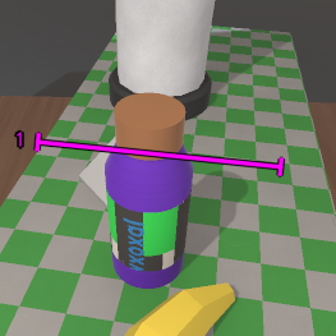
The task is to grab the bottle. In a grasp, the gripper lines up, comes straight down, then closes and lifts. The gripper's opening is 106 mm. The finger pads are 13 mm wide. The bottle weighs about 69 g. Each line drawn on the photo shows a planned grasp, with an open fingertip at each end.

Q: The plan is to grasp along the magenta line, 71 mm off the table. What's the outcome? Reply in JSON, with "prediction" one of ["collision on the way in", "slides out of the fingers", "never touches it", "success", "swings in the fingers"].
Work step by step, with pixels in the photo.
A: Open fingertips: [37, 141] and [280, 166]
Way in: clear.
The fingers overlap it by 22 mm from their tips.
Width at the pads: 32 mm
Once gripped, the pads press on it about 25° from head-on.
Weight: about 69 g
Center of mass: [148, 204], 2 mm horizontally from the middle of where it's gripped
The pads can hold that.
Answer: {"prediction": "success"}
